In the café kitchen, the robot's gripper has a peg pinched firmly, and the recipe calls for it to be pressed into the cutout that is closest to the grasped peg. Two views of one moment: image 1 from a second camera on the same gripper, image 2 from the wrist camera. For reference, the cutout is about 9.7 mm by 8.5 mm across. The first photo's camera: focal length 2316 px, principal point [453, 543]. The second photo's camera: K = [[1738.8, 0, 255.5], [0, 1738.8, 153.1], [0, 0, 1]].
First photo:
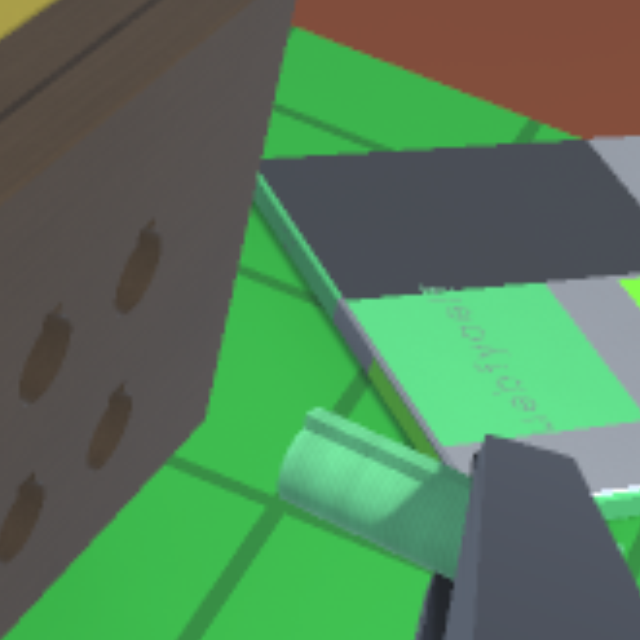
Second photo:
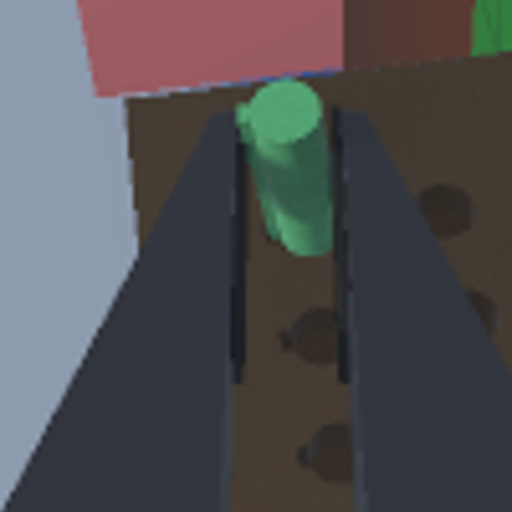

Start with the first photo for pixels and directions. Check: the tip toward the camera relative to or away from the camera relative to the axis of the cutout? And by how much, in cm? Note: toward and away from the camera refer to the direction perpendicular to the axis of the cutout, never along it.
away, 0.07 cm

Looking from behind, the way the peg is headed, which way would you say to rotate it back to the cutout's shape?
Counterclockwise.

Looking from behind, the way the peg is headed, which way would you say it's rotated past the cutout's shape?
Clockwise.

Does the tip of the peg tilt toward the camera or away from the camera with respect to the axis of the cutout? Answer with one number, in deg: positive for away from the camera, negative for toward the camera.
8

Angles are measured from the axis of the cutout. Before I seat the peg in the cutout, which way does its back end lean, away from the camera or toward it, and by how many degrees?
Toward the camera, by 8 degrees.
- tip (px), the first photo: [301, 460]
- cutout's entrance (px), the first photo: [45, 360]
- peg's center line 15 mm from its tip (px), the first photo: [454, 531]
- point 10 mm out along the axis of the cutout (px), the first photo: [147, 407]
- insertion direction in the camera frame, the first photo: [-0.90, -0.42, 0.15]
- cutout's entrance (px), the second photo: [322, 336]
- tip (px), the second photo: [311, 228]
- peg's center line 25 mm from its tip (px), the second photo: [289, 129]
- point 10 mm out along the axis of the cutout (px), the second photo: [321, 297]
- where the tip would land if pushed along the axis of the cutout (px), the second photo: [315, 326]
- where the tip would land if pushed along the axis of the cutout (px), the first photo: [55, 345]

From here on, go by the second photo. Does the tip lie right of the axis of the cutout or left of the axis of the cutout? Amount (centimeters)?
left, 0.09 cm

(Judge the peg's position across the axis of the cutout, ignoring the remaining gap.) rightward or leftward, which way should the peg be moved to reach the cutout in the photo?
rightward

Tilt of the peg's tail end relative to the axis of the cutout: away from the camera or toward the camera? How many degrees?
toward, 7°

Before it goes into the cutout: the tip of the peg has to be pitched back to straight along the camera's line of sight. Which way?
Toward the lens
